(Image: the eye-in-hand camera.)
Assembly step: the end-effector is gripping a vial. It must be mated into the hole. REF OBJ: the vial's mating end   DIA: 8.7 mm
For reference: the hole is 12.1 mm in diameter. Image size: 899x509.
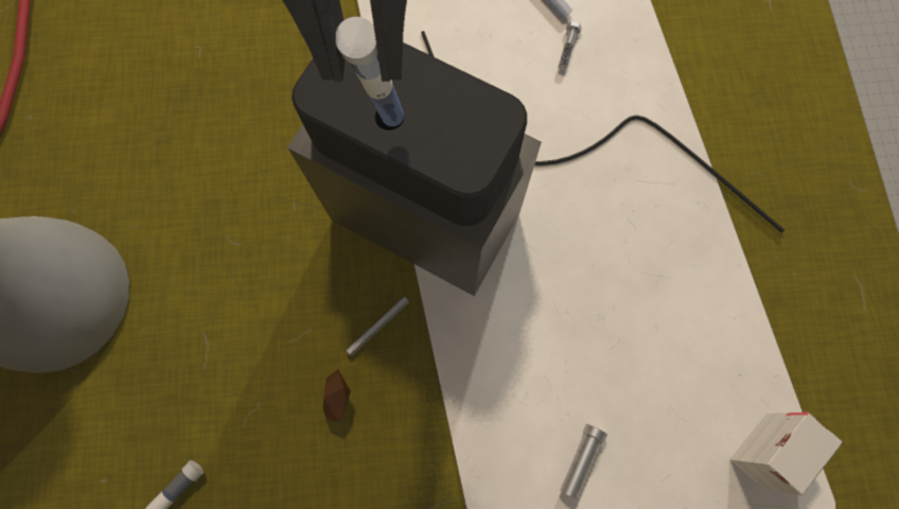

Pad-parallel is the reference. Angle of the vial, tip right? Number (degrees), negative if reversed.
1.2

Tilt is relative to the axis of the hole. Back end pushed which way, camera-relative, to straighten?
Away from the camera.

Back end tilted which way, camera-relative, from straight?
Toward the camera.

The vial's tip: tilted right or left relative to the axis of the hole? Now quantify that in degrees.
Right, 3.8 deg

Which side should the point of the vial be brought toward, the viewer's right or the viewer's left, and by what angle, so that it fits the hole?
The viewer's left, 3.8°

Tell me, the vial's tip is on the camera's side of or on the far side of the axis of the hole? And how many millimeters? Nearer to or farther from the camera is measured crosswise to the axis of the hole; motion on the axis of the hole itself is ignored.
Camera's side, 8.0 mm

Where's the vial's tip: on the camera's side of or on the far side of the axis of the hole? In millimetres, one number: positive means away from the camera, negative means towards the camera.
-8.0

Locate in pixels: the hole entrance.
[389, 116]

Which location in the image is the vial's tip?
[392, 115]

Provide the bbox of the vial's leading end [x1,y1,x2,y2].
[382, 105, 403, 125]

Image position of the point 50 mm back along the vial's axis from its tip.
[373, 74]

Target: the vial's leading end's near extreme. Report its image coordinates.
[395, 125]

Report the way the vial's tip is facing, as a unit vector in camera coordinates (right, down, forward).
[0.02, 0.02, 1.00]

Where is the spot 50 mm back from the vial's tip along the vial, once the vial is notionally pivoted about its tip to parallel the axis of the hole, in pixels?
[376, 34]

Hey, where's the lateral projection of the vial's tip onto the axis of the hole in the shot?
[385, 97]

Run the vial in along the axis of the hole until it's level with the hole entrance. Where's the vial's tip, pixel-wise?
[396, 133]
